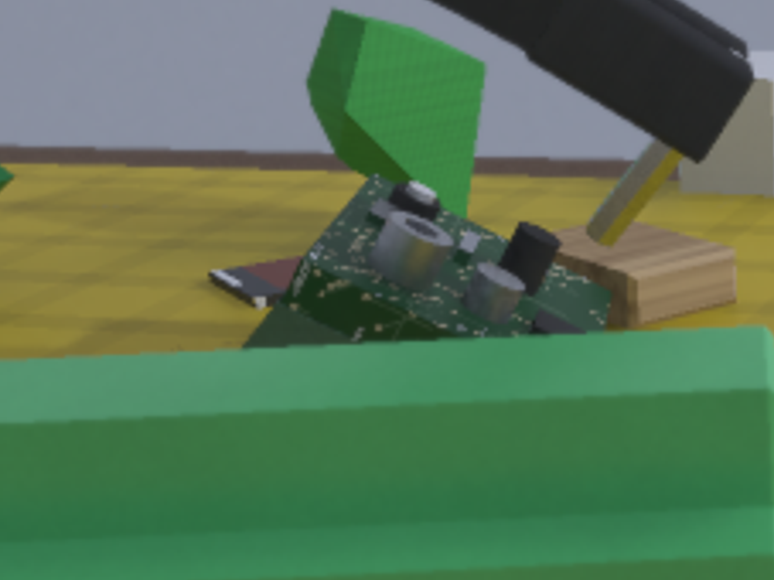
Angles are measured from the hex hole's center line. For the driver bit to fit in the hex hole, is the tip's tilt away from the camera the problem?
Yes

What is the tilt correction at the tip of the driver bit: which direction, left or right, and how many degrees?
Right, 9°

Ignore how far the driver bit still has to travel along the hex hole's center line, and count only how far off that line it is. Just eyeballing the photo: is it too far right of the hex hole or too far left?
It's too far right.
